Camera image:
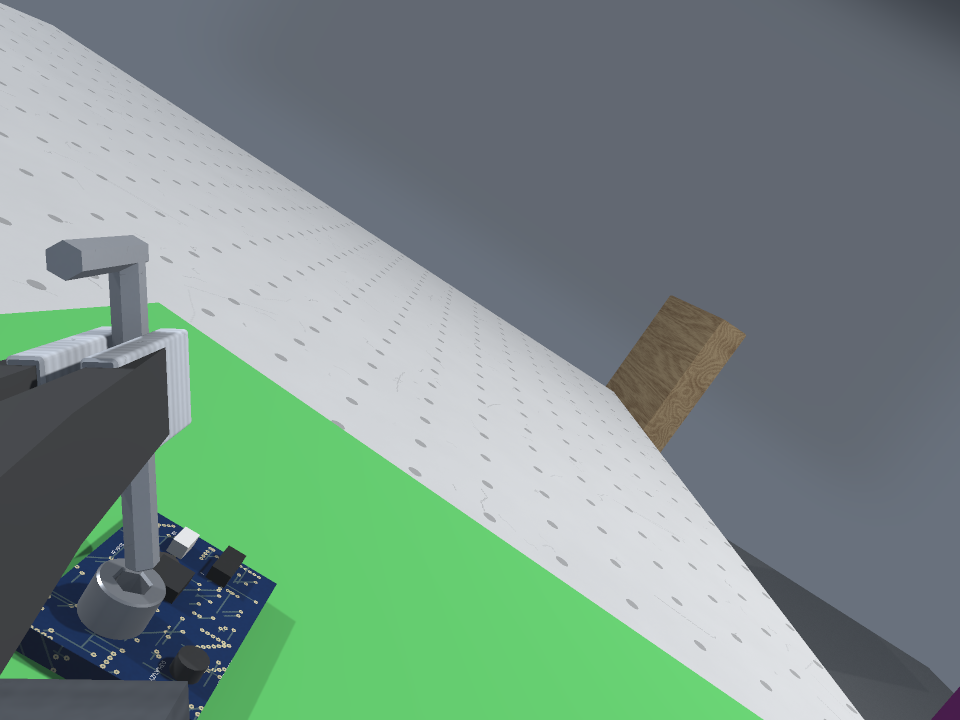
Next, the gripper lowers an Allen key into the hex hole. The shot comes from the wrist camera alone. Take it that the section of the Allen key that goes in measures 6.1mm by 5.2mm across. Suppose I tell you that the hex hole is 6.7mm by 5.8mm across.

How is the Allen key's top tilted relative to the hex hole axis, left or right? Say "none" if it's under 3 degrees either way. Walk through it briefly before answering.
Tip at (142, 565)
50 mm back along its center line: (129, 305)
If it were straight, that would be at (275, 351)
The difference has a component of 151.3 px left
At about 5.88 px/mm, that's 151.3 / 5.88 = 25.7 mm
Its top leans asin(25.7 / 50) = 31° that way, so its tip points right
Final answer: Left
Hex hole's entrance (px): (133, 580)
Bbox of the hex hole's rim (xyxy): [116, 569, 149, 592]
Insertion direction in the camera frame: [-0.55, 0.82, 0.15]
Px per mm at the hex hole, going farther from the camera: 3.4
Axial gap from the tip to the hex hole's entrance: 3.6 mm
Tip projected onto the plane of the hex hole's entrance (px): (133, 580)
